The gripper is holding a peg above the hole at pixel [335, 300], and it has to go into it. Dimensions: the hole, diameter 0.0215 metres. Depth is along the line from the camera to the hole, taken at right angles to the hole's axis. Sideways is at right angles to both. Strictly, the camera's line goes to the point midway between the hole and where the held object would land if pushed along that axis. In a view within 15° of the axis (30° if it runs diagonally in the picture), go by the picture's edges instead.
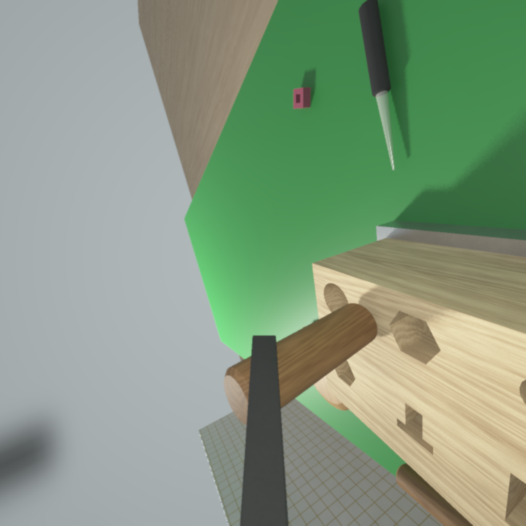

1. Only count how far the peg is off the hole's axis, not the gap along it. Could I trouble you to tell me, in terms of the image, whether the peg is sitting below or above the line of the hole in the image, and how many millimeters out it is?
Below, 15.2 mm
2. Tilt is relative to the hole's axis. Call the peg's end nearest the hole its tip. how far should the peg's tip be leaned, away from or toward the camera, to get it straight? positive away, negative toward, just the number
-12°
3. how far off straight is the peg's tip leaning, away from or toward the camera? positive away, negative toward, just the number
+12°
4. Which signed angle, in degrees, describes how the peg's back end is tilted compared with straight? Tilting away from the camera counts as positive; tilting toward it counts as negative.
-12°
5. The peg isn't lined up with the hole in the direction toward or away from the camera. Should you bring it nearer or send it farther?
Farther
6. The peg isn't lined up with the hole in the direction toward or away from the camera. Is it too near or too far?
Too near
